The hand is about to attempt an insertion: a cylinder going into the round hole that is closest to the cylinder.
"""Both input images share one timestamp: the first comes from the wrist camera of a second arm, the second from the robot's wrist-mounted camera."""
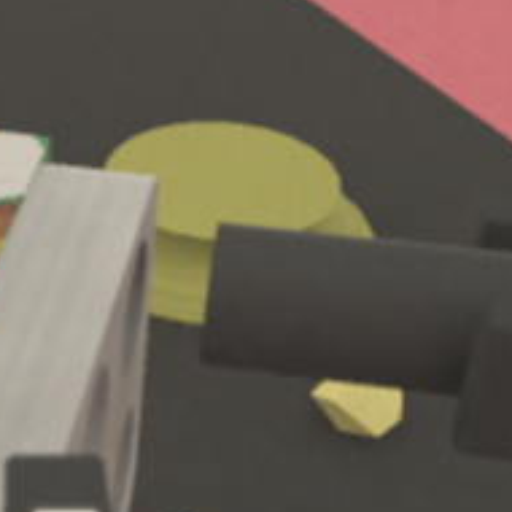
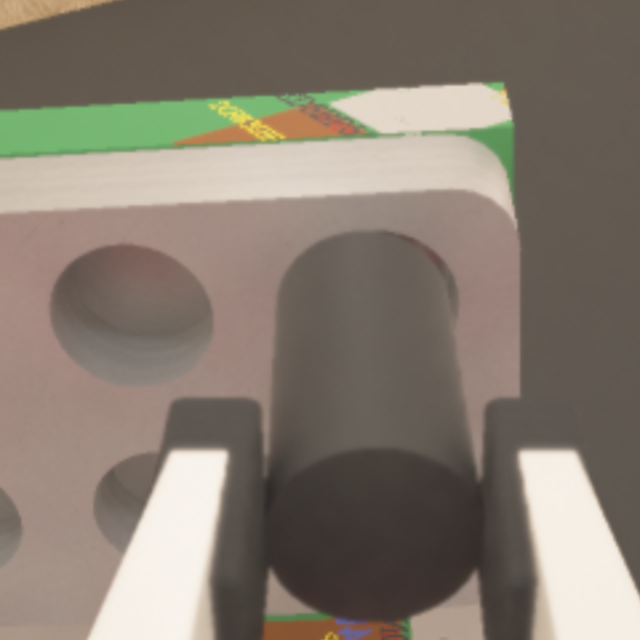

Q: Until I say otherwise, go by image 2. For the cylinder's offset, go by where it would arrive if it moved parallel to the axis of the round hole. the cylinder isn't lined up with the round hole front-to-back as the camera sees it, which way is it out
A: forward, toward the camera
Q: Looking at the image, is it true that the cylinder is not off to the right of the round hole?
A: Yes
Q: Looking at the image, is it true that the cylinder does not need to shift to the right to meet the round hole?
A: No
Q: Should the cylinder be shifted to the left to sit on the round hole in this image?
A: No
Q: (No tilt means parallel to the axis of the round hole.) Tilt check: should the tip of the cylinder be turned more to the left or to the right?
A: right
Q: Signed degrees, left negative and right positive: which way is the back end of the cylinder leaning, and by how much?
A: +2°
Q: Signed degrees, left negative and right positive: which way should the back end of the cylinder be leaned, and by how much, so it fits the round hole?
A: -2°
